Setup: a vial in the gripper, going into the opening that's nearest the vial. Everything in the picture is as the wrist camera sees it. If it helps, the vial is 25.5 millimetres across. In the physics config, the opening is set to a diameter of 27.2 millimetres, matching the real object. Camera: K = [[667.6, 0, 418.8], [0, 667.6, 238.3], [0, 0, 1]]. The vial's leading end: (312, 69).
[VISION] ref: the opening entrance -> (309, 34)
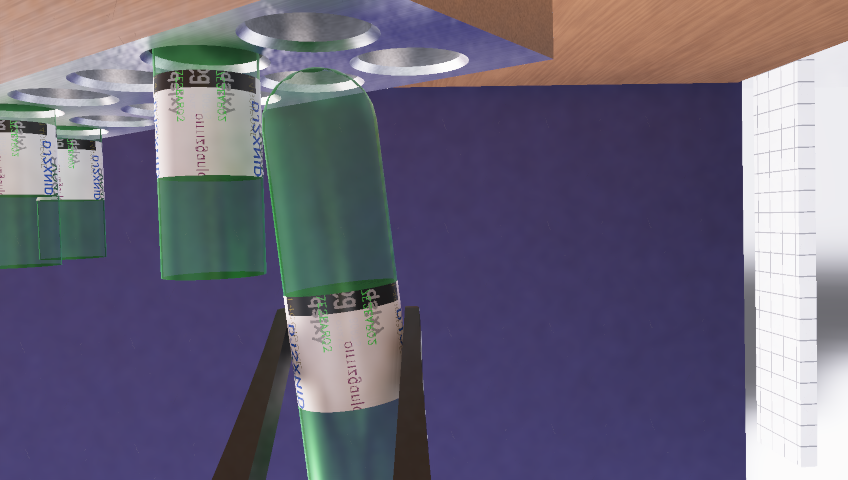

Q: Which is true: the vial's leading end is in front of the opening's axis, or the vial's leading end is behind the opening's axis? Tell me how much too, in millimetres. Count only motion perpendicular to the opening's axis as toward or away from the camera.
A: Behind, 2.4 mm
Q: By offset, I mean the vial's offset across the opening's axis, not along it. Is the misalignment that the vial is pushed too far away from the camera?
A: Yes
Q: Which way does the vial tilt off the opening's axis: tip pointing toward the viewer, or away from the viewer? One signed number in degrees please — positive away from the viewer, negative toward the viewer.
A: +1
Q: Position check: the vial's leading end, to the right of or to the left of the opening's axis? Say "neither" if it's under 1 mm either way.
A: neither
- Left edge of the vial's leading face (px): (301, 70)
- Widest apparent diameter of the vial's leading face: 23 px
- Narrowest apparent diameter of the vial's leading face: 5 px
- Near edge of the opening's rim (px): (308, 15)
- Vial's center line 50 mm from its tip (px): (341, 292)
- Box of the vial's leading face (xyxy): [301, 66, 324, 72]
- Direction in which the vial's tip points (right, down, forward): [-0.13, -0.99, -0.03]
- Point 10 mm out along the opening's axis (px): (310, 80)
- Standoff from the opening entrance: 7.1 mm
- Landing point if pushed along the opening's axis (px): (311, 37)
